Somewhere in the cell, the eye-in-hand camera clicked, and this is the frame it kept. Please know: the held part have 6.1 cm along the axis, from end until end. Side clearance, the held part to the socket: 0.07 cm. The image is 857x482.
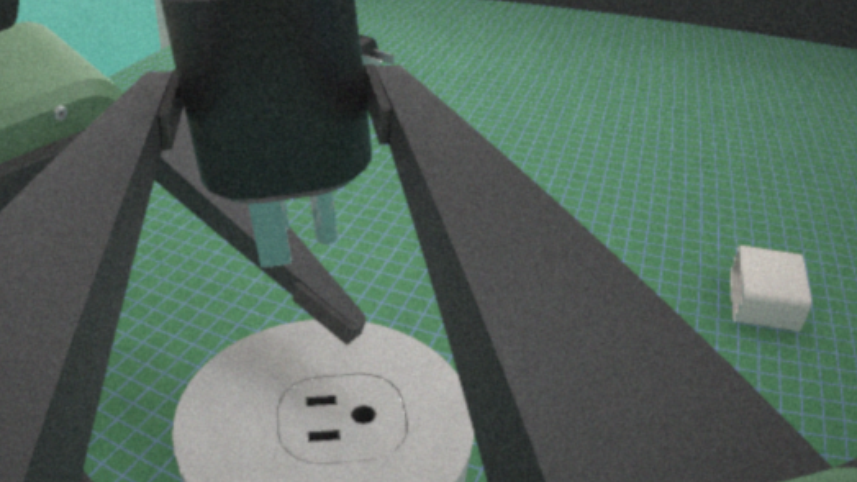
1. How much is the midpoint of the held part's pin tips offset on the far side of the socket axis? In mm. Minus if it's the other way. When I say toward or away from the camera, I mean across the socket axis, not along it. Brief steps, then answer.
Tip at [300, 243], socket at [341, 416]
Gap along the axis ≈ 60.9 mm
Pushed straight in, it lands at [311, 425]
Its miss has a component of 7.7 px closer to the camera
Scale that way ≈ 2.79 px/mm
Offset = 7.7 / 2.79 = 2.8 mm
Answer: -2.8
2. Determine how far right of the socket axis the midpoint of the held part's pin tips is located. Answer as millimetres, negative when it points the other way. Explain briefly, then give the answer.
Tip at [300, 243], socket at [341, 416]
Gap along the axis ≈ 60.9 mm
Pushed straight in, it lands at [311, 425]
Its miss has a component of 30.7 px left
Scale that way ≈ 3.76 px/mm
Offset = 30.7 / 3.76 = 8.2 mm
Answer: -8.2
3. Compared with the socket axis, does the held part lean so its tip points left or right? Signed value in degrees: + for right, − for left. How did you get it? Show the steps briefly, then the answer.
Tip at [300, 243]
50 mm back along its center line: [262, 19]
If it were straight, that would be at [284, 16]
The difference has a component of 22.0 px left
At about 5.5 px/mm, that's 22.0 / 5.5 = 4.0 mm
Its back end leans asin(4.0 / 50) = 5° that way, so its tip points right
Answer: 5
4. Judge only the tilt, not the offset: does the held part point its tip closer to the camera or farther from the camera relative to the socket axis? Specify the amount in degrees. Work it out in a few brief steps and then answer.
If it were straight, the held part would be seen about 54° from end-on
It's seen about 54° from end-on
Its back end leans 54 - 54 = 0°
Answer: 0°
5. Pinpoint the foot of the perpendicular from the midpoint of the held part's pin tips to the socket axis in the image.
[337, 234]
